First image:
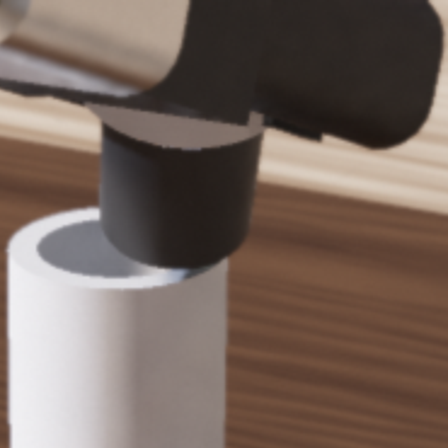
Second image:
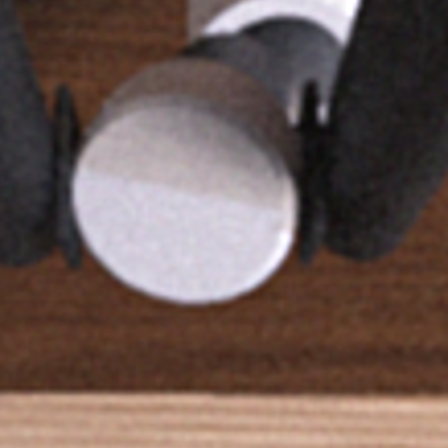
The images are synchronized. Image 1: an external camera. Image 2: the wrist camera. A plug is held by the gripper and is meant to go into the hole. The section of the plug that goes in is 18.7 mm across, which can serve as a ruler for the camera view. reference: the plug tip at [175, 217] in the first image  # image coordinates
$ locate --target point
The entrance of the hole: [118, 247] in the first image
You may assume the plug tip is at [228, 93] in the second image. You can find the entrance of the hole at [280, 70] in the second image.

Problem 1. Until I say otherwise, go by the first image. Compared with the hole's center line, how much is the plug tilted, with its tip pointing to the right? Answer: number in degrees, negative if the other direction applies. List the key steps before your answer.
Tip at [175, 217]
10 mm back along its center line: [180, 153]
If it were straight, that would be at [175, 135]
The difference has a component of 4.3 px to the right
At about 8.76 px/mm, that's 4.3 / 8.76 = 0.5 mm
Its rear end leans asin(0.5 / 10) = 3° that way, so its tip points to the left
=> -3
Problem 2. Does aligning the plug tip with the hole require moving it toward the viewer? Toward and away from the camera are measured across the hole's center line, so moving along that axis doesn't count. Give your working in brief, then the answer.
The first image: tip at [175, 217], hole at [118, 247]
The second image: tip at [228, 93], hole at [280, 70]
Let g be the gap along the axis, d the offset away from the first image's camera, and s the offset to the right in the first image
s ≈ 6.6 mm
In the first image it looks 3.4 mm out along the axis: 0.93 g + 0.37 d = 3.4
In the second image it looks 2.3 mm out along the axis: 0.64 g + 0.73 d + 0.23 s = 2.3
Solving: g = 5.0 mm, d = -3.3 mm
=> no
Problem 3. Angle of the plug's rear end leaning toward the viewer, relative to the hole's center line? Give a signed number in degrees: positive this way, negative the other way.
22
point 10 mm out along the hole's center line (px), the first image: [118, 167]
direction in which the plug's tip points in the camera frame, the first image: [0.02, 0.64, 0.77]
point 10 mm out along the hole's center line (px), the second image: [285, 119]
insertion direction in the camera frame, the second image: [-0.03, -0.80, 0.60]
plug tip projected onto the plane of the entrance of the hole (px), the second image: [227, 69]
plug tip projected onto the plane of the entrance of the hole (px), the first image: [174, 258]
